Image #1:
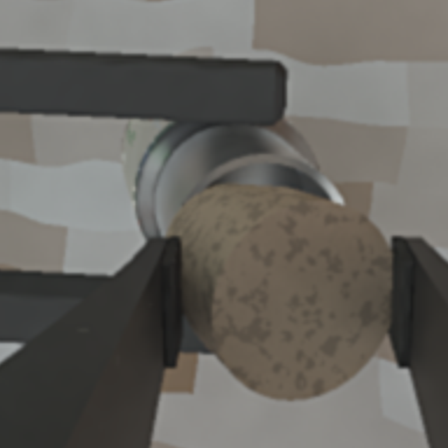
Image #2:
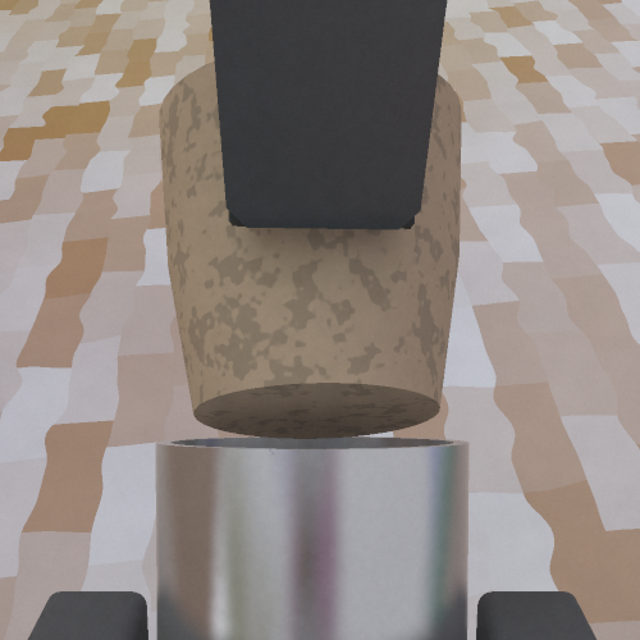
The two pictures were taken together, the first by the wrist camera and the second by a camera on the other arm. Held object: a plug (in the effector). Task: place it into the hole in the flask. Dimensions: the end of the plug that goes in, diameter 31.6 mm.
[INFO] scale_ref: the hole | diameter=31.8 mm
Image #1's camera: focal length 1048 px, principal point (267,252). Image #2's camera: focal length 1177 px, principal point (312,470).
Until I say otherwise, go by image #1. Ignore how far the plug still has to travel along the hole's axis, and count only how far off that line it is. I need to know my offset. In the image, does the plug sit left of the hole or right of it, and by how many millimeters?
Left of it, 7.4 mm

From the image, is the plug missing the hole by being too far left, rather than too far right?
Yes

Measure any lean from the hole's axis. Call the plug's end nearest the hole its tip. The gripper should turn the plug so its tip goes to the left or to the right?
So the tip goes to the right.

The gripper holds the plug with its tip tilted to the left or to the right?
The tip is tilted to the left.
